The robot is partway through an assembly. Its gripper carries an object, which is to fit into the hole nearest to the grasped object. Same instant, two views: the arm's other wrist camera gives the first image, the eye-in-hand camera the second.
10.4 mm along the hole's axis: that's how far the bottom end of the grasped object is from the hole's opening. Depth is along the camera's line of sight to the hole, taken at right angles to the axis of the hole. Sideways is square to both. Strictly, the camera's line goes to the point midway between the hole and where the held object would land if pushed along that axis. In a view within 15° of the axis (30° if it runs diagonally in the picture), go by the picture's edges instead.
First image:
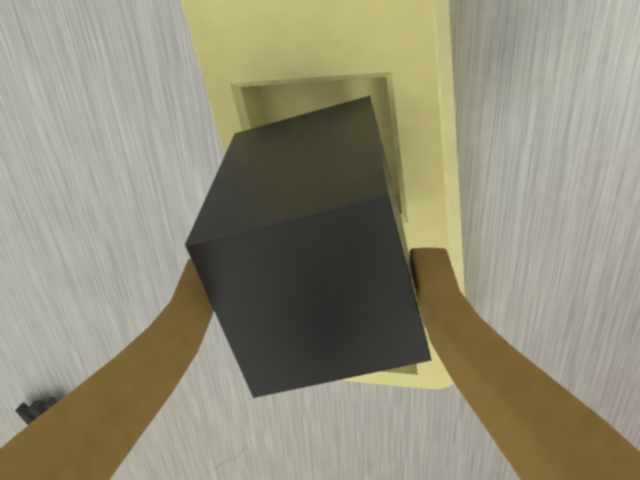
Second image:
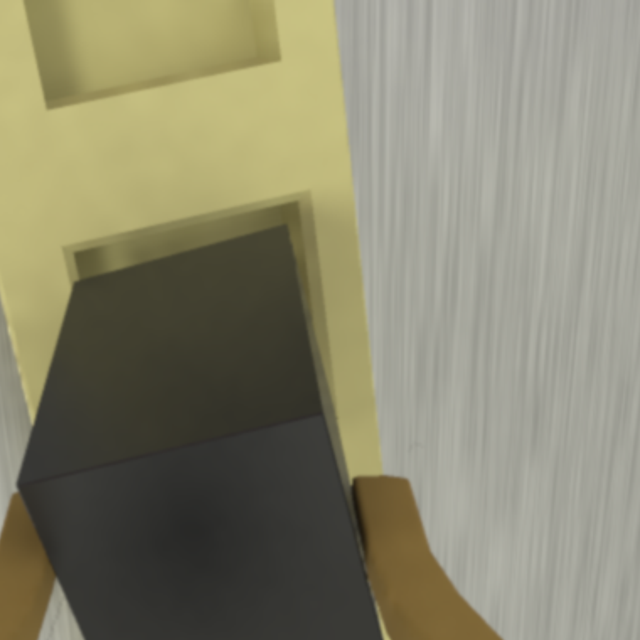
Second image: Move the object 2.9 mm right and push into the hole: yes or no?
No. Tilt the object's back end 15° right and 8° up in the image, pivoting on its tip. Roll it 7° clockwise, as seen from its back end. Then make that move, and slide it straight in.
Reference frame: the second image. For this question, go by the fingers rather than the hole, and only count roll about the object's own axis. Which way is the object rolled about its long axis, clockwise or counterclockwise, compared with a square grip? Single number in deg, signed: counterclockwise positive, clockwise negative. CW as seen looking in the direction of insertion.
13
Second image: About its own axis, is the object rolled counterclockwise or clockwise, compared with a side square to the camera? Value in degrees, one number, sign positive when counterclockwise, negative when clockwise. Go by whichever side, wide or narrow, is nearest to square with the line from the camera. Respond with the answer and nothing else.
16
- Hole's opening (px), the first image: (321, 155)
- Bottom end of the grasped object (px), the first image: (320, 177)
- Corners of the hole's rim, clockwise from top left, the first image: (237, 89), (385, 79), (401, 217), (269, 216)
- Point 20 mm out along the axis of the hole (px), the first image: (301, 188)
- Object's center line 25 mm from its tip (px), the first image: (318, 215)
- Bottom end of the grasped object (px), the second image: (208, 348)
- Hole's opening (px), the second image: (208, 338)
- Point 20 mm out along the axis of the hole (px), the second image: (238, 371)
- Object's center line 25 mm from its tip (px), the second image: (208, 416)
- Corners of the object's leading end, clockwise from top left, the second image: (74, 280), (286, 222), (335, 411), (139, 458)
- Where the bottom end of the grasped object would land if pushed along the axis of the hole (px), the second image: (194, 331)
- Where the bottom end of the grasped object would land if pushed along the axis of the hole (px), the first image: (330, 160)
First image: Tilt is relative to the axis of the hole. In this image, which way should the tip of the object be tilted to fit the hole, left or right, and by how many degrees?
Right, 10 degrees
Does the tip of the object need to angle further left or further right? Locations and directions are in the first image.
Further right
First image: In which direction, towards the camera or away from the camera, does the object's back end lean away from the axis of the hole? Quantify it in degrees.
14° towards
